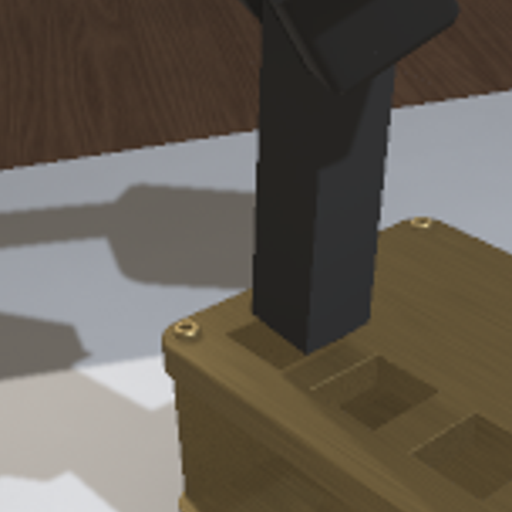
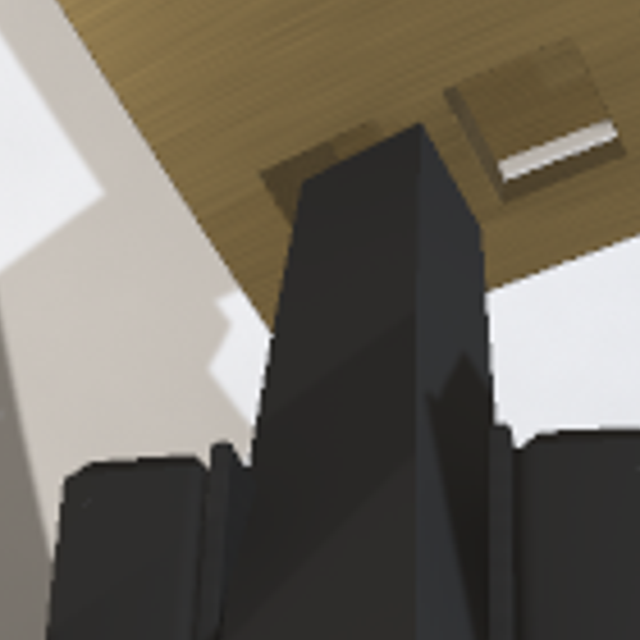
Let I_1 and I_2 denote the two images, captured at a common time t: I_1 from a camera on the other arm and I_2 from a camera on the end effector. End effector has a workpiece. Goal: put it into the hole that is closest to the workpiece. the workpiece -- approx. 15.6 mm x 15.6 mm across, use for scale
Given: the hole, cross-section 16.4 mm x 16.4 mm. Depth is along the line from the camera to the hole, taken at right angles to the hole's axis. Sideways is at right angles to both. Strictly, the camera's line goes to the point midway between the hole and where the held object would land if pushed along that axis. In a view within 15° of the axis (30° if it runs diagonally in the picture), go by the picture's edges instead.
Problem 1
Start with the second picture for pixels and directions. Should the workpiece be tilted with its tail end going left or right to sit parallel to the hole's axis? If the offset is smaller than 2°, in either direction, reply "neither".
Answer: Left
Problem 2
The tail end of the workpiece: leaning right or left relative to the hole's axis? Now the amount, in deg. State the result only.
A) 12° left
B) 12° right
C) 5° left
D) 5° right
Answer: D
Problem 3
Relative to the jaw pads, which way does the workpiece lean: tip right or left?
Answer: Left
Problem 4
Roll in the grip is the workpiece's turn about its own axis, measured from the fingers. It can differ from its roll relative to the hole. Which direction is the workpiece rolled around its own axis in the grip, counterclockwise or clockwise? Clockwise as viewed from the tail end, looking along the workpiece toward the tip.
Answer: Counterclockwise
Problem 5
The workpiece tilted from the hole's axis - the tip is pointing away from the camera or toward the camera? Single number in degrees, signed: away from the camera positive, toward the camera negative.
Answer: 5
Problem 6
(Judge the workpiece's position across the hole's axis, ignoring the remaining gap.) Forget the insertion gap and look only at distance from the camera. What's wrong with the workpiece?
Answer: Too close to the camera.
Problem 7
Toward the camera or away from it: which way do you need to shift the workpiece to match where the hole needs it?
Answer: Away
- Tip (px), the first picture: [310, 318]
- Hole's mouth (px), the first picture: [286, 334]
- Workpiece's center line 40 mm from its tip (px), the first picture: [323, 128]
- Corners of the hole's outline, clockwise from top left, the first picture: [226, 334], [291, 303], [346, 335], [280, 369]
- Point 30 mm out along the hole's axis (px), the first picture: [279, 194]
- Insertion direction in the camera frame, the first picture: [-0.02, 0.88, 0.48]
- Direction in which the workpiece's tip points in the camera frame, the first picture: [-0.11, 0.82, 0.56]
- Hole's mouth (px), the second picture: [347, 201]
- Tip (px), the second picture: [392, 205]
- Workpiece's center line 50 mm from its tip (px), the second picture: [380, 438]
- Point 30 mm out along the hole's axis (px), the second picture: [300, 331]
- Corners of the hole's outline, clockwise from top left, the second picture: [258, 173], [375, 120], [437, 230], [323, 278]
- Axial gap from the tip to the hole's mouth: 7.1 mm
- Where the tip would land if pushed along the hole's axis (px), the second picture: [401, 178]
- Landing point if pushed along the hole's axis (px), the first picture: [311, 350]
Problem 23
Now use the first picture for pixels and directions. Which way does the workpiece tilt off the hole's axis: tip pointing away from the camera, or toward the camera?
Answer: Away
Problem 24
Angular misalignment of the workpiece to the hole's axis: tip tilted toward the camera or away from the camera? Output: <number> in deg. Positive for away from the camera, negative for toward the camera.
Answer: 6
